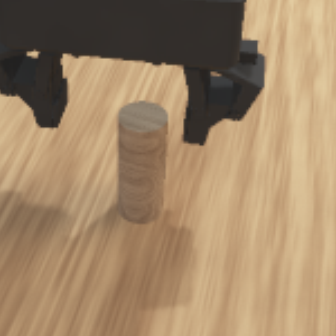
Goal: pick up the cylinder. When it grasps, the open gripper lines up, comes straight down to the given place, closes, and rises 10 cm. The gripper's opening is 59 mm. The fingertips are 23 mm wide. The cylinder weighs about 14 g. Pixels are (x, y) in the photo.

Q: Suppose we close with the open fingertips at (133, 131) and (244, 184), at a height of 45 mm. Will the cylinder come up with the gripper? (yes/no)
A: no
